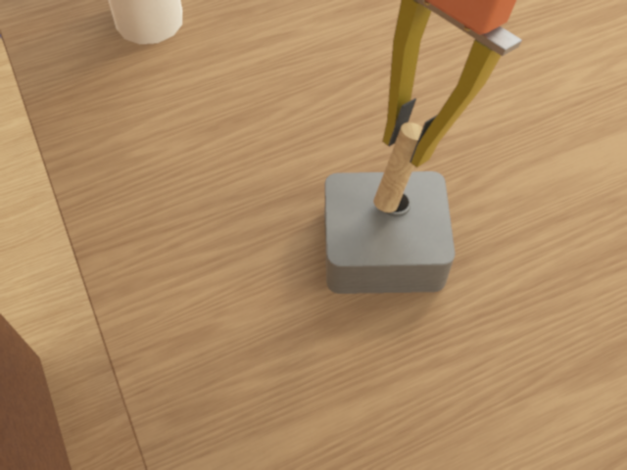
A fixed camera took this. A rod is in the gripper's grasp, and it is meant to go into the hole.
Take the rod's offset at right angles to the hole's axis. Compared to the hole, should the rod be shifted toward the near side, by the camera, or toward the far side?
Toward the far side, 6 mm.
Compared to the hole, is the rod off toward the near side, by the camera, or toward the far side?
Toward the near side, 6 mm.
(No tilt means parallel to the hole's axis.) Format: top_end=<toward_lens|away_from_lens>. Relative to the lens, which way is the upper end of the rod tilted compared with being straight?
top_end=away_from_lens
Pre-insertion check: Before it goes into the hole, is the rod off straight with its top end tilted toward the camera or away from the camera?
Its top end is tilted 15° away from the camera.
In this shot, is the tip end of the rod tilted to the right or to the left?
It's tilted to the left.
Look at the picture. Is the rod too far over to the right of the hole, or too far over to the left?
left
